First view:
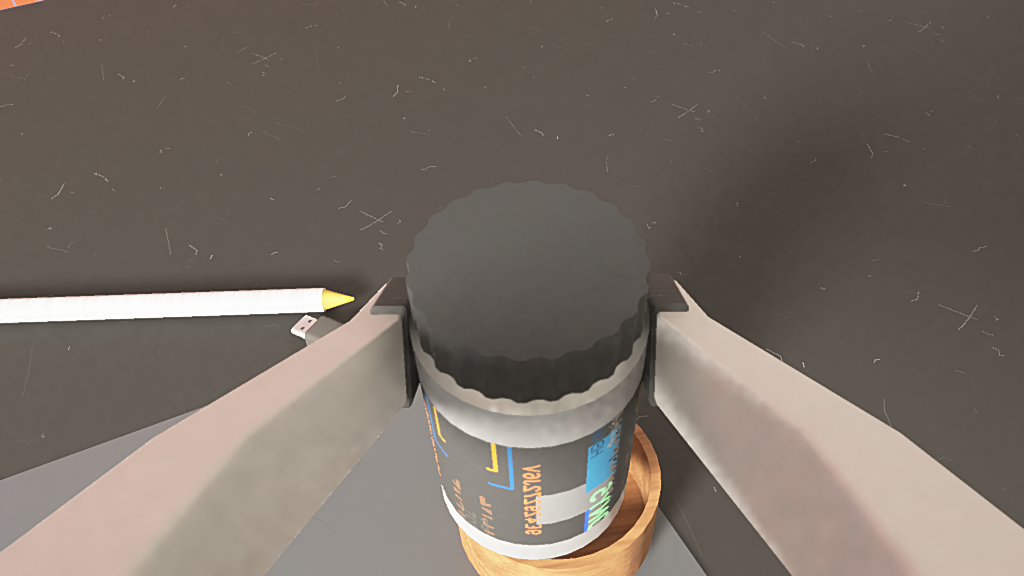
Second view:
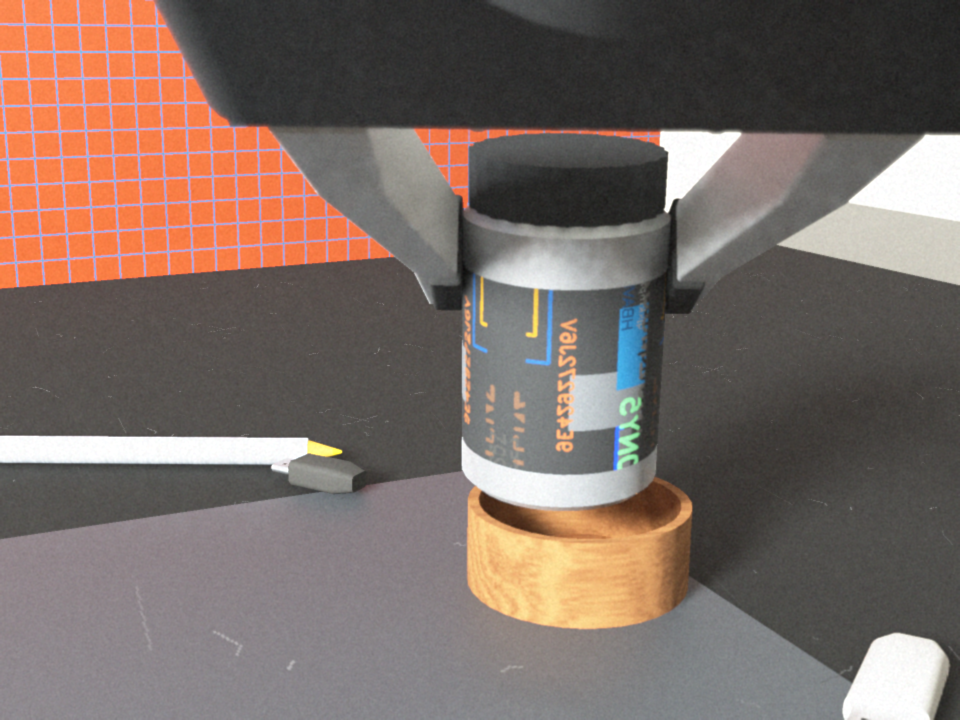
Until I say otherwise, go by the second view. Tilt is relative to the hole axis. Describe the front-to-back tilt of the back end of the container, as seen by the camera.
Leaning toward the camera
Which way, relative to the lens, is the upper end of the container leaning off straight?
Toward the lens
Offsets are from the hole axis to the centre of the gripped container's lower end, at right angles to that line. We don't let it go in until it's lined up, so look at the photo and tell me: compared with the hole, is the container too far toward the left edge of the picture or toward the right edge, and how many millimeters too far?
Toward the left edge, 5.2 mm
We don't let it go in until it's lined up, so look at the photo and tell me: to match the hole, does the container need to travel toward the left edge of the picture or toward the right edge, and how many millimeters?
Toward the right edge, 5.2 mm
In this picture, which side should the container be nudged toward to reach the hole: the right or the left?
It should be nudged toward the right.
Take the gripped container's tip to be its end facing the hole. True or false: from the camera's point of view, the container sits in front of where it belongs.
True
